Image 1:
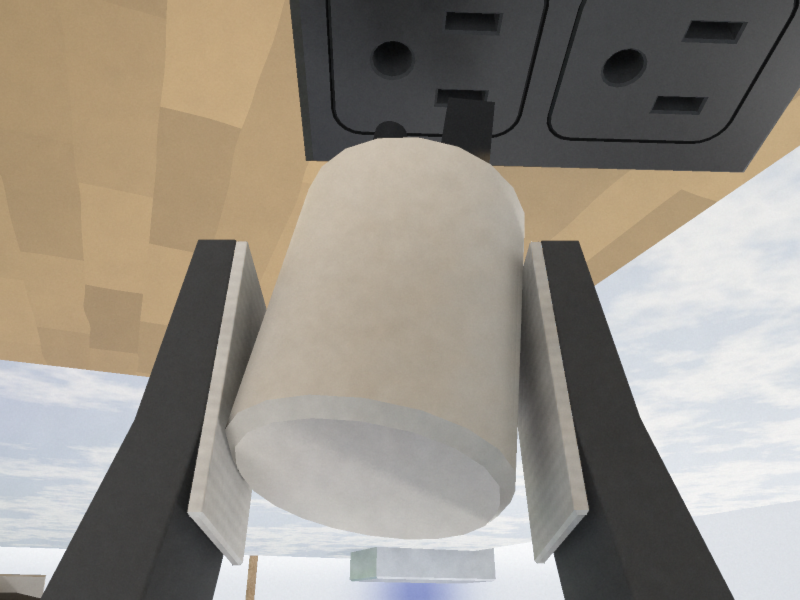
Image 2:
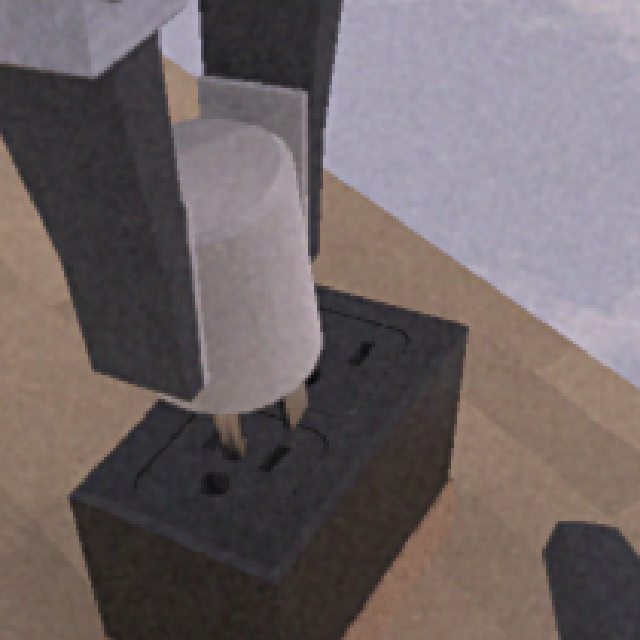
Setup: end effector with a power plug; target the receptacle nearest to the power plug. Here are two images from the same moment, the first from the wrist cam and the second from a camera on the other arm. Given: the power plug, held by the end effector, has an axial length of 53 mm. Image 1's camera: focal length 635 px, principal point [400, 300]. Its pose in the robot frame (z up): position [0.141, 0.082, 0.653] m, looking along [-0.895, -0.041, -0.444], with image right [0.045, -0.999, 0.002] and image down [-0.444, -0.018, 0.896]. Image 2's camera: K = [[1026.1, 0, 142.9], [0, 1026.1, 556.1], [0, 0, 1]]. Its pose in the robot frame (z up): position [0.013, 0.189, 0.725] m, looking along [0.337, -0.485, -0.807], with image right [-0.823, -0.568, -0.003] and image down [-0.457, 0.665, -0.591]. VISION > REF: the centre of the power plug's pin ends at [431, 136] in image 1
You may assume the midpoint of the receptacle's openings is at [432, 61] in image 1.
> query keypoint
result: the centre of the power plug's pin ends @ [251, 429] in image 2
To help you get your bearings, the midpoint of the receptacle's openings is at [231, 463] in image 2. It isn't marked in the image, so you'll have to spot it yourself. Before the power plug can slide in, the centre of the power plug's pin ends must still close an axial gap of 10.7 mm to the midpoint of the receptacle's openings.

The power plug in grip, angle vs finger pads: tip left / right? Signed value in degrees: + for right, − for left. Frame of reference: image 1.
+9
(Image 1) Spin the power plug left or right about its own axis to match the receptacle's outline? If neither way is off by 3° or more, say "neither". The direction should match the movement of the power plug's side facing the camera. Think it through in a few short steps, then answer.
Across its tip, its midline runs from [376, 131] to [487, 142]
Matched to the receptacle, that would run from [376, 129] to [487, 144]
So it's rolled about 2° left
Answer: neither
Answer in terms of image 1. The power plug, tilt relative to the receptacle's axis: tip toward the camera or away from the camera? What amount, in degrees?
4° away
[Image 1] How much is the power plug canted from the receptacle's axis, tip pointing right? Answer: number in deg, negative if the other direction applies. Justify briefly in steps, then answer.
Tip at [431, 136]
50 mm back along its center line: [372, 455]
If it were straight, that would be at [450, 471]
The difference has a component of 75.1 px left
At about 10.12 px/mm, that's 75.1 / 10.12 = 7.4 mm
Its tail end leans asin(7.4 / 50) = 9° that way, so its tip points right
Answer: +9
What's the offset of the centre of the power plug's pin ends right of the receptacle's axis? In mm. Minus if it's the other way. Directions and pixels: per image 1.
-0.7
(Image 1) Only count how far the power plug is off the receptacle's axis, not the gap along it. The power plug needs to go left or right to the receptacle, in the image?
Right
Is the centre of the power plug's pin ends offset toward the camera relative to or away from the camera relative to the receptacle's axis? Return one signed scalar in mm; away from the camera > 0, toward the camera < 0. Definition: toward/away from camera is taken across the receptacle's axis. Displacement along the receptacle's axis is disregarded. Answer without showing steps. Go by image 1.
+5.0
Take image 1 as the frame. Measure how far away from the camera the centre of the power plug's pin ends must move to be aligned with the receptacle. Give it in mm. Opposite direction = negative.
-5.0
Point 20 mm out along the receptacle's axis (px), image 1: [437, 154]
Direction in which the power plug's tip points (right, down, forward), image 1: [0.15, -0.78, 0.61]
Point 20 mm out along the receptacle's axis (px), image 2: [224, 380]
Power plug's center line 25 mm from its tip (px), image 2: [224, 326]
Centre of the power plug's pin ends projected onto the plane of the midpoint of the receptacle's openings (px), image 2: [254, 472]
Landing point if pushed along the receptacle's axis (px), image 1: [429, 90]
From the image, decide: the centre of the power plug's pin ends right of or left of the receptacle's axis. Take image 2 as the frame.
Right
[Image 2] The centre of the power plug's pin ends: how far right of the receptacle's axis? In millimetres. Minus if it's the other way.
+4.2
